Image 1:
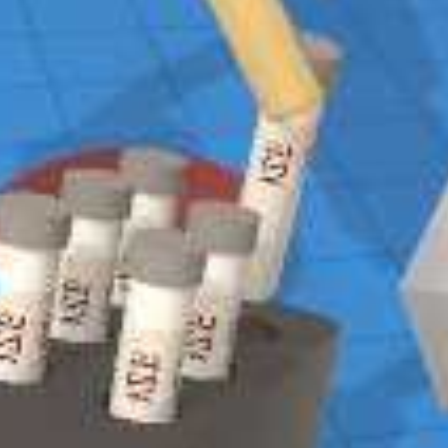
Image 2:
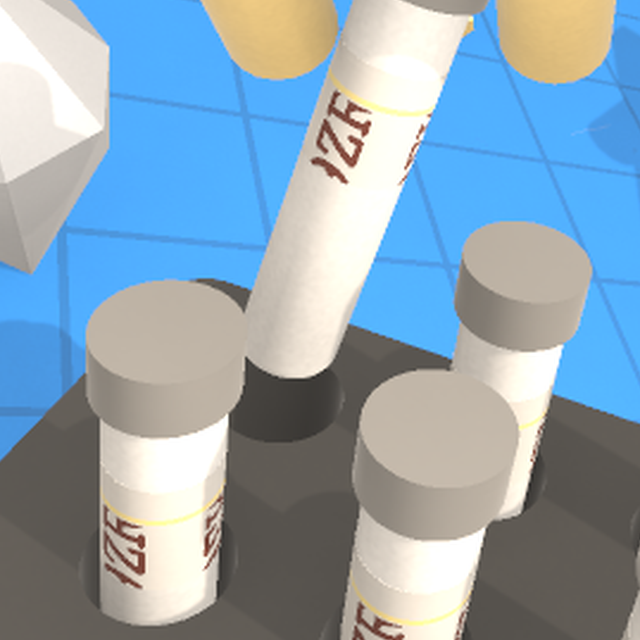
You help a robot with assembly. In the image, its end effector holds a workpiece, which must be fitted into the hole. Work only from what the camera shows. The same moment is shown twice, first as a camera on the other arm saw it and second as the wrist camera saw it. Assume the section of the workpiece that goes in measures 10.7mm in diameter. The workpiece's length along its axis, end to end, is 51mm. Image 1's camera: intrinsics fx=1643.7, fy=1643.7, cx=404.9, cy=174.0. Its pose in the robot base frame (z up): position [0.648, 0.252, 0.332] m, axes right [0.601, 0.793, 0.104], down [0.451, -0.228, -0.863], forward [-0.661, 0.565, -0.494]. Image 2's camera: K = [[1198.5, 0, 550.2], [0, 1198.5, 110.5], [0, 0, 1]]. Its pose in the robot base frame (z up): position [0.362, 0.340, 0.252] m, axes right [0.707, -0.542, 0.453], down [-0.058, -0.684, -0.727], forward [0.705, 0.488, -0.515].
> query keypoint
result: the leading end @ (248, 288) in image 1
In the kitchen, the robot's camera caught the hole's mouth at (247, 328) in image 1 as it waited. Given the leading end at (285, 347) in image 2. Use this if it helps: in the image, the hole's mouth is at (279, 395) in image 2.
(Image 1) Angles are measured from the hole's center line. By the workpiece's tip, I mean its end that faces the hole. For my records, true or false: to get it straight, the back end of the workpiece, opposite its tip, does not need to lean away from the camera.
False
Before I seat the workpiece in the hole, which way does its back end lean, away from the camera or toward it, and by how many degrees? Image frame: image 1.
Toward the camera, by 11 degrees.
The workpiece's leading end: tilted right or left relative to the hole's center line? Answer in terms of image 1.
Left
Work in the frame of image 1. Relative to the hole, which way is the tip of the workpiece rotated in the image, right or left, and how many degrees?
Left, 3 degrees
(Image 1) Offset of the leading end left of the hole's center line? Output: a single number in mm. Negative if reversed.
1.2
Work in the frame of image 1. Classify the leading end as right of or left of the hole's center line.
Left
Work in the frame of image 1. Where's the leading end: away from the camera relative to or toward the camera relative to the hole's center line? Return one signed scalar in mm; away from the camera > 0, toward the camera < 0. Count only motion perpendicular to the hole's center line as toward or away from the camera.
-0.3
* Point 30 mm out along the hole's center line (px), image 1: (273, 180)
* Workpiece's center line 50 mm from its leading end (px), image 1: (305, 51)
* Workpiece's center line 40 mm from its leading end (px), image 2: (404, 28)
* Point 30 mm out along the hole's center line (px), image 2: (300, 174)
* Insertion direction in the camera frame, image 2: [-0.18, 0.85, 0.49]
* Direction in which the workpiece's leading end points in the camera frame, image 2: [-0.37, 0.83, 0.41]
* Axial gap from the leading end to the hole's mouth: 8.2 mm
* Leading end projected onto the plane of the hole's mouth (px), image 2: (279, 402)
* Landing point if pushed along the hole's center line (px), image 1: (241, 327)
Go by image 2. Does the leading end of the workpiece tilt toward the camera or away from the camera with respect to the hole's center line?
Toward
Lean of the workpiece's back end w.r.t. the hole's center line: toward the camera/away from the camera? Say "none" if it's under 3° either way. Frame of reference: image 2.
none
